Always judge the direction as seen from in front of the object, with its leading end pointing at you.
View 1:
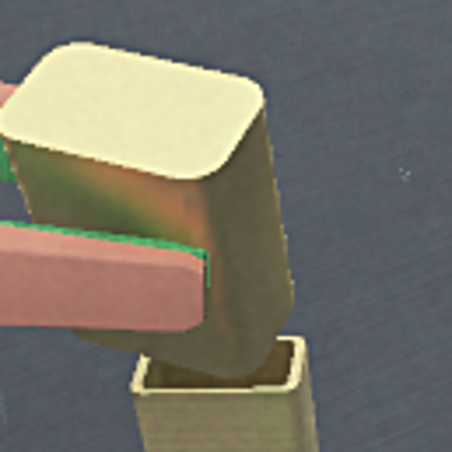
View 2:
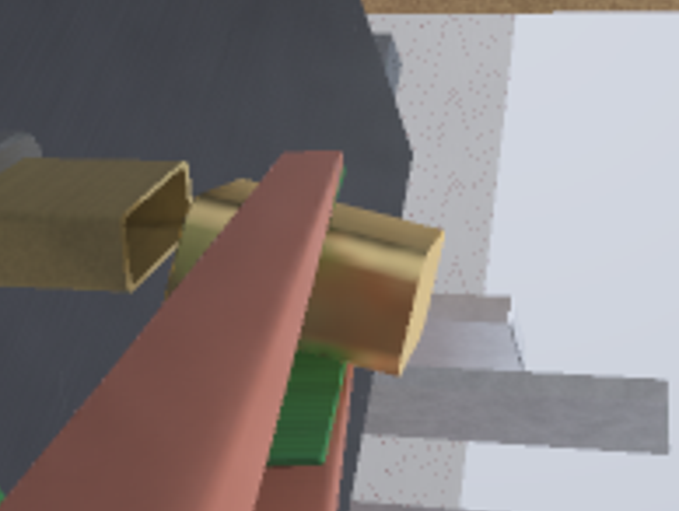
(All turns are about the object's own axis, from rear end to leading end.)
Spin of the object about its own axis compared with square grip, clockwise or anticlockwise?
anticlockwise
